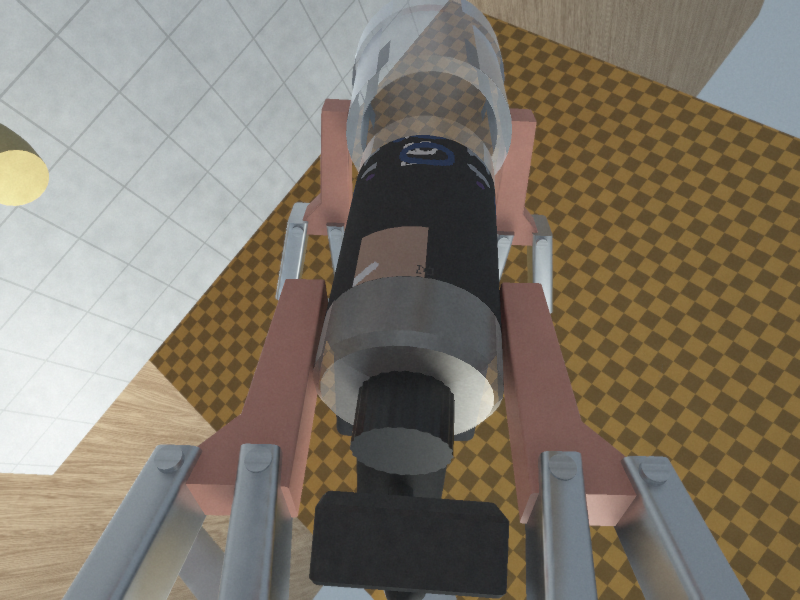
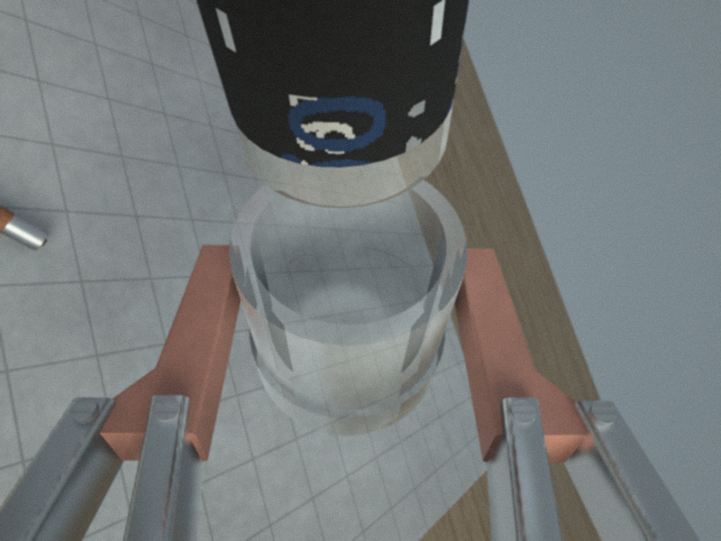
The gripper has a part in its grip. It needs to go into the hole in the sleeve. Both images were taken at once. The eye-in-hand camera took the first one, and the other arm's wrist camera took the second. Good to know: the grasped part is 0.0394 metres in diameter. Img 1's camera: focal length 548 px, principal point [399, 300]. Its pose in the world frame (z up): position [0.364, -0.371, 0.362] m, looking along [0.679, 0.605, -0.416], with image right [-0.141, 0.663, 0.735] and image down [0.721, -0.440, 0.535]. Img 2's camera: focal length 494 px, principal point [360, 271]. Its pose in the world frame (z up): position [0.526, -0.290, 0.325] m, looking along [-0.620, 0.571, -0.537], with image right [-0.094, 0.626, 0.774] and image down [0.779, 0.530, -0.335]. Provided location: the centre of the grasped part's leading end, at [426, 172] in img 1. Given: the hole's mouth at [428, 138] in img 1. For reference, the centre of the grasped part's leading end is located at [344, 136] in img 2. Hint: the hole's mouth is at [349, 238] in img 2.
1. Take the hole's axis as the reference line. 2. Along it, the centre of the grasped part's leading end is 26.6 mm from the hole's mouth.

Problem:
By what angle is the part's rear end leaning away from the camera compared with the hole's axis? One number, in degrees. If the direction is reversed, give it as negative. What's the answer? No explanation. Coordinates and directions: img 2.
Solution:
-3

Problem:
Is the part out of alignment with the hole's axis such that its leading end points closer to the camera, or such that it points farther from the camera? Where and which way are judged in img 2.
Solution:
Farther
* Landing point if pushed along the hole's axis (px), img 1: [426, 127]
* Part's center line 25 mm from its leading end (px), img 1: [421, 227]
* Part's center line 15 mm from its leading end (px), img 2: [340, 69]

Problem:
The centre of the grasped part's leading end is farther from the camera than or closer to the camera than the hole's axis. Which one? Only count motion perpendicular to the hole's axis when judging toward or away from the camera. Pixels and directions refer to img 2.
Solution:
Farther

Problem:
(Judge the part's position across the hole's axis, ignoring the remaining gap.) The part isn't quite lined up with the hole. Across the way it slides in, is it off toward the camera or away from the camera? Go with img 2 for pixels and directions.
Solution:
away

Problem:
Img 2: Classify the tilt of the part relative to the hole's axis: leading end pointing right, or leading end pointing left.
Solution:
Right

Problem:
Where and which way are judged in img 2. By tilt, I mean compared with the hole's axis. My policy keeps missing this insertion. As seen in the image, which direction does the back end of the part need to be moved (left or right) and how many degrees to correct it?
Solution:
Right, 3 degrees
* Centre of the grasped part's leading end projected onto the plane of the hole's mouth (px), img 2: [344, 225]
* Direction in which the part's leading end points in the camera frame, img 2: [0.03, 0.54, 0.84]
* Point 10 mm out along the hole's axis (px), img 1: [428, 154]
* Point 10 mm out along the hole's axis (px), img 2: [349, 209]

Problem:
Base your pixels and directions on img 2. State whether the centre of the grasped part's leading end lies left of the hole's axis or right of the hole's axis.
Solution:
Left
